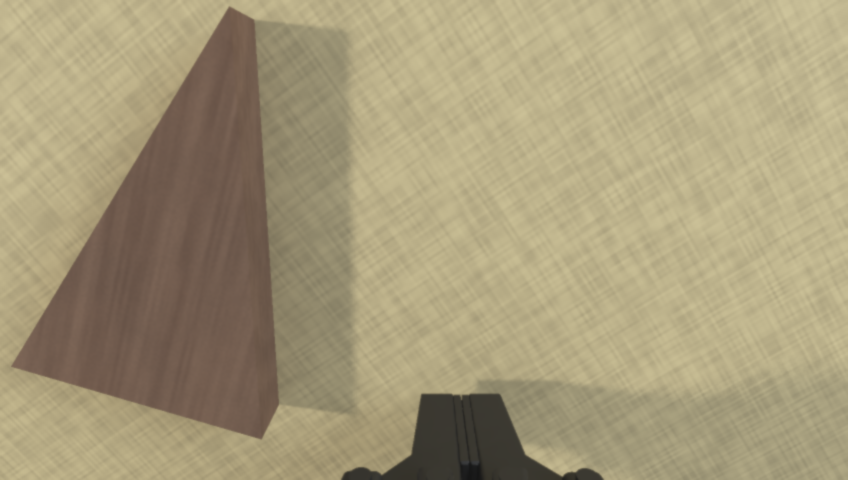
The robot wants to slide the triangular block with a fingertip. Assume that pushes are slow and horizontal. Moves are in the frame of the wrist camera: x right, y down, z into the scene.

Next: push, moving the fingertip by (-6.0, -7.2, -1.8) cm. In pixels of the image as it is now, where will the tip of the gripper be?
(207, 141)

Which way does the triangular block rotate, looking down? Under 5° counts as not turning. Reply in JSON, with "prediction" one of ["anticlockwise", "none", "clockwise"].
{"prediction": "anticlockwise"}

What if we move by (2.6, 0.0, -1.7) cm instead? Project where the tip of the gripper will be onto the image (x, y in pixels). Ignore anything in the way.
(576, 452)
